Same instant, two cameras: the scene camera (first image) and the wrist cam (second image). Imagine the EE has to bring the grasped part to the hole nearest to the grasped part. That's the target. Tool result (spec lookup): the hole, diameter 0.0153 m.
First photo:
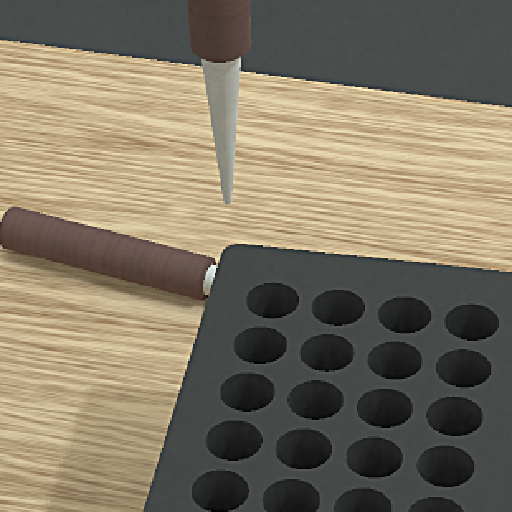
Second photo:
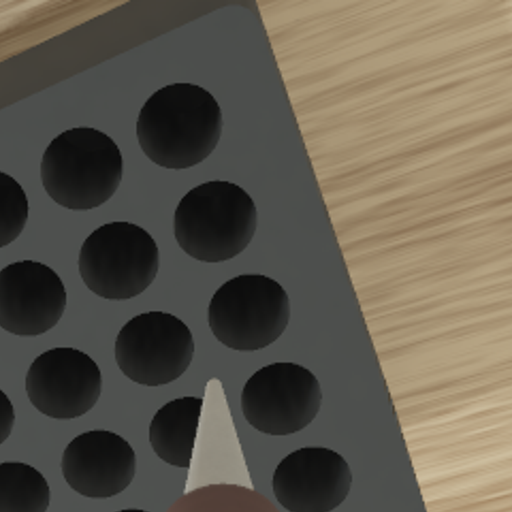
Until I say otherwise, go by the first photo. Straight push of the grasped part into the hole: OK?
Yes. It's lined up and straight, so push it straight in.
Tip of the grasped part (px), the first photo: (227, 201)
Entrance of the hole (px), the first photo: (234, 440)
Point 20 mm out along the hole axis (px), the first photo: (231, 386)
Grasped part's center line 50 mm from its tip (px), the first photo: (220, 39)
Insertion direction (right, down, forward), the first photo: [0.06, 0.79, 0.61]
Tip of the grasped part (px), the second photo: (213, 385)
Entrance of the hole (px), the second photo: (214, 222)
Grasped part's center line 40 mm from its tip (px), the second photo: (219, 508)
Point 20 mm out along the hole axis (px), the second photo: (216, 253)
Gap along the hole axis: 84 mm
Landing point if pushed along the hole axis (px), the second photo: (206, 221)
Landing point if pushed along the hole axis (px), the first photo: (238, 442)
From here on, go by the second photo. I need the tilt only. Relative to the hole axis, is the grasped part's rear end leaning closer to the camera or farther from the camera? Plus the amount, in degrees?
0°
